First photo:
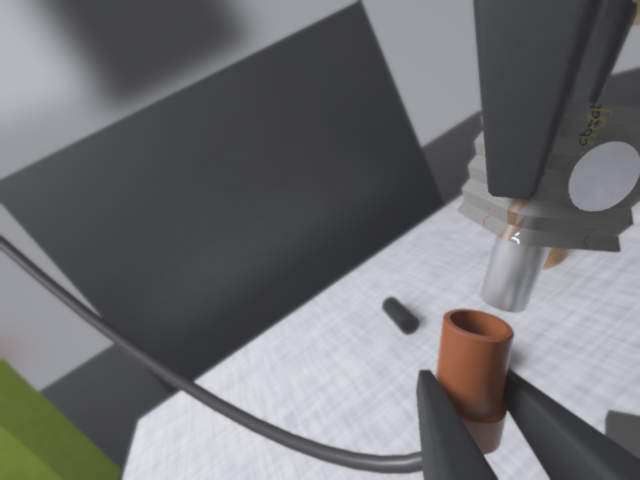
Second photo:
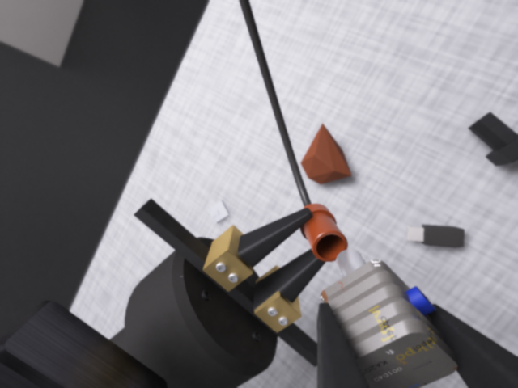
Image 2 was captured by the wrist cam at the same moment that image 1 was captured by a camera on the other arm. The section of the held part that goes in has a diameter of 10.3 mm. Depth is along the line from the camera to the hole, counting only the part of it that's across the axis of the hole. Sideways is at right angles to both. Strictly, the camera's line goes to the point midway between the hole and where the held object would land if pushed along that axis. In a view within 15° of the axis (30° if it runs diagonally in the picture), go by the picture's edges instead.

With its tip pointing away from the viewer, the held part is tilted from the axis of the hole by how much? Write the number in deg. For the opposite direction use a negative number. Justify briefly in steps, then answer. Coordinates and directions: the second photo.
If it were straight, the held part would be seen about 38° from end-on
It's seen about 43° from end-on
Its back end leans 43 - 38 = 5° away from the viewer, so its tip points toward the viewer
Answer: -5
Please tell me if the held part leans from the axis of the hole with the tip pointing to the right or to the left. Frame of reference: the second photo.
right
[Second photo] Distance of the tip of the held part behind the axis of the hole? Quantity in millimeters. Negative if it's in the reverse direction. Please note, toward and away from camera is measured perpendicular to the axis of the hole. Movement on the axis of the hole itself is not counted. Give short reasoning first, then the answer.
The second photo: tip at (348, 258), hole at (330, 247)
The first photo: tip at (501, 300), hole at (477, 322)
Let g be the gap along the axis, d the offset away from the second photo's camera, and s the offset to the right in the second photo
s ≈ 3.8 mm
In the second photo it looks 7.2 mm out along the axis: 0.56 g + 0.83 d - 0.02 s = 7.2
In the first photo it looks 6.3 mm out along the axis: 0.9 g + 0.15 d + 0.4 s = 6.3
Solving: g = 4.3 mm, d = 5.8 mm
Answer: 5.8
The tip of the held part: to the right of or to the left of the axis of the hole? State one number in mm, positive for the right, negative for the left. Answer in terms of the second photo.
3.8
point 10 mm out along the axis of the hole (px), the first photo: (483, 282)
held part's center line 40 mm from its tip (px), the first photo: (564, 122)
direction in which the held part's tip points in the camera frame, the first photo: [-0.09, 0.93, 0.36]
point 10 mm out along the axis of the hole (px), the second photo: (338, 260)
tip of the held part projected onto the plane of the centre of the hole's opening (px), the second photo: (344, 253)
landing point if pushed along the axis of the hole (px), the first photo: (498, 317)
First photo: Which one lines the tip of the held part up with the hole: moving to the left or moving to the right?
left
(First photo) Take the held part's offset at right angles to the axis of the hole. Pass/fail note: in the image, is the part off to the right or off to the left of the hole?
Off to the right
